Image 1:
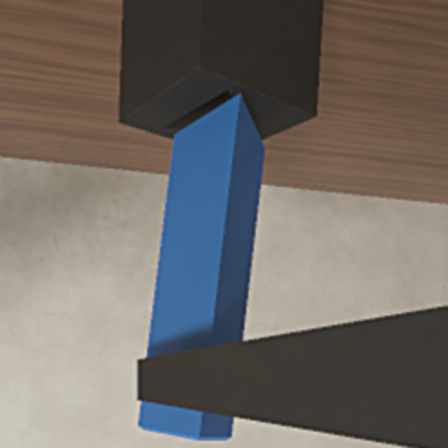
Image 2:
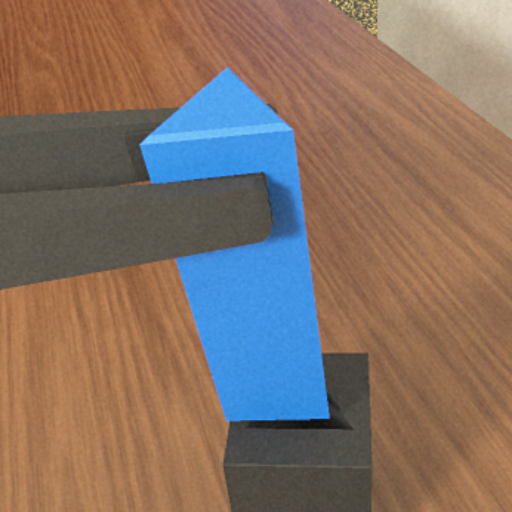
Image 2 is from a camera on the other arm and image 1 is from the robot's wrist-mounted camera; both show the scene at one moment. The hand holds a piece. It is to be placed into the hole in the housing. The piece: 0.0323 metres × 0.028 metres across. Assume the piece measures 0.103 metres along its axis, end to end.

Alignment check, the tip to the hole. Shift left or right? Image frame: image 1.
Left
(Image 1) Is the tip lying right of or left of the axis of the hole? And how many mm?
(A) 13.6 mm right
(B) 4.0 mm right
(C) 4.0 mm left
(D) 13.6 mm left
B
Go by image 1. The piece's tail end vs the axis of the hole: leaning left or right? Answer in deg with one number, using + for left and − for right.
4
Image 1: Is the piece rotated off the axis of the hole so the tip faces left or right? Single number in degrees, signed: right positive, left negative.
4
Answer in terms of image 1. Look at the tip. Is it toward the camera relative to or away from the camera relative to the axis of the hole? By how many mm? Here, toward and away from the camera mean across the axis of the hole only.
Toward, 5.1 mm
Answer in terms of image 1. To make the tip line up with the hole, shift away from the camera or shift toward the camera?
Away
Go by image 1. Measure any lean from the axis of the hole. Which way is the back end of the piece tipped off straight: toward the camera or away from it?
The back end is tipped toward the camera.
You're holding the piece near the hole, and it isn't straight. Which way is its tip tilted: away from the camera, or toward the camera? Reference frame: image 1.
away
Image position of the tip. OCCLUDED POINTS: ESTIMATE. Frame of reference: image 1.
(226, 124)
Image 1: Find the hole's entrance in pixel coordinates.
(214, 120)
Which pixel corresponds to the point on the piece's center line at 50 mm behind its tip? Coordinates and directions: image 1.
(208, 272)
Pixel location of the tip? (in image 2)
(279, 397)
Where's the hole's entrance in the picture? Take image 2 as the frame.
(300, 404)
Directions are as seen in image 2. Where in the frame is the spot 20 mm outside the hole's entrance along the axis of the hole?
(296, 359)
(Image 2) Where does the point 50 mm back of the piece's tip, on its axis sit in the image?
(256, 286)
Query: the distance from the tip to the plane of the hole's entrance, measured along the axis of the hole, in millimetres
3.5 mm
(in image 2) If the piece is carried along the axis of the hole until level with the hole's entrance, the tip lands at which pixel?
(280, 405)
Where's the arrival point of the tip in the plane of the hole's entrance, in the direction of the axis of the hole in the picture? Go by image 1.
(226, 113)
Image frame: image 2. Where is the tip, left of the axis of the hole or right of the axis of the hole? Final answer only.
Left
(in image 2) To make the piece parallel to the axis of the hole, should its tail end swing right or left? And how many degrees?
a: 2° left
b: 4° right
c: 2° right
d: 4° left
b
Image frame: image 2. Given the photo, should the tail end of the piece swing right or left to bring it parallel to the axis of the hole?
Right
